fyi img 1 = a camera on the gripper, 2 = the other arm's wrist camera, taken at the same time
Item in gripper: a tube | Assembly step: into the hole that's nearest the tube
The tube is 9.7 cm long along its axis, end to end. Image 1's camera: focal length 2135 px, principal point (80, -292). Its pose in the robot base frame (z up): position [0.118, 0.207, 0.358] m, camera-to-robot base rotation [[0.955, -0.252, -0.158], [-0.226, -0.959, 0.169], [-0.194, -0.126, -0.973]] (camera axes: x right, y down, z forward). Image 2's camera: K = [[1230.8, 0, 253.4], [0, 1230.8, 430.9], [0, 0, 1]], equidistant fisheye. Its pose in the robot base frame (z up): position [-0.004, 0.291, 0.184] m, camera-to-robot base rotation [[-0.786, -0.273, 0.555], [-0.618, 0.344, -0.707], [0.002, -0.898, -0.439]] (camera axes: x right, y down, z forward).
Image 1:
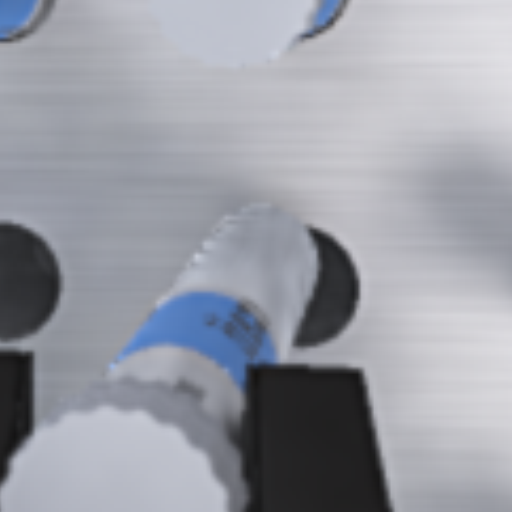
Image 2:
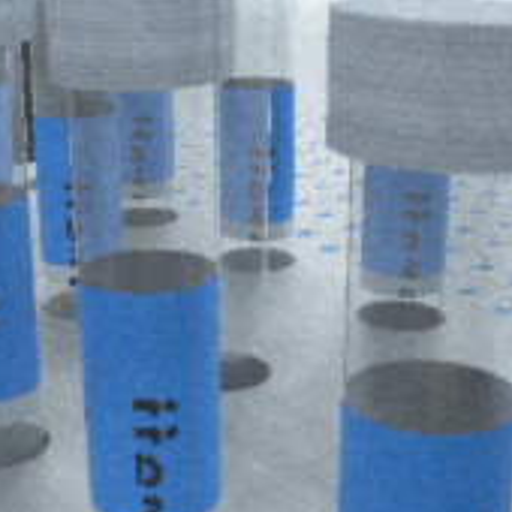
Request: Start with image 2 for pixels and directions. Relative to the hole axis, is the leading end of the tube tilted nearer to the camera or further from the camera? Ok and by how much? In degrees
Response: nearer, 2.2°
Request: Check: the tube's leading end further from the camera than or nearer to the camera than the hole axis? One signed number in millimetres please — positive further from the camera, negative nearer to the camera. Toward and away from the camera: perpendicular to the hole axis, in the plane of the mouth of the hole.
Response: -5
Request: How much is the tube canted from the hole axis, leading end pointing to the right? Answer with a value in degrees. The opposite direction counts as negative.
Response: -1.4
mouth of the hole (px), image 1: (299, 286)
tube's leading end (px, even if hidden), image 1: (262, 261)
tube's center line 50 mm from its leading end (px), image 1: (205, 363)
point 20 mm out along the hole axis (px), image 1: (280, 314)
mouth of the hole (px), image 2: (220, 371)
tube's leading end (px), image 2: (215, 346)
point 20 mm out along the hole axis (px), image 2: (218, 220)
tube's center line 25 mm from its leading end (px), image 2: (218, 144)
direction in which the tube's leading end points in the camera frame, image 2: [-0.02, 0.91, 0.40]
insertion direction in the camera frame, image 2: [0.00, 0.90, 0.44]
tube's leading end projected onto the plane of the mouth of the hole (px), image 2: (215, 386)
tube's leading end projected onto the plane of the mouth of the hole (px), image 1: (268, 254)
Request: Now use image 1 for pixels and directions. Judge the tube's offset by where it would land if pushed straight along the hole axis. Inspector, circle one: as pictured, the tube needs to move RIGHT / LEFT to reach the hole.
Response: Right
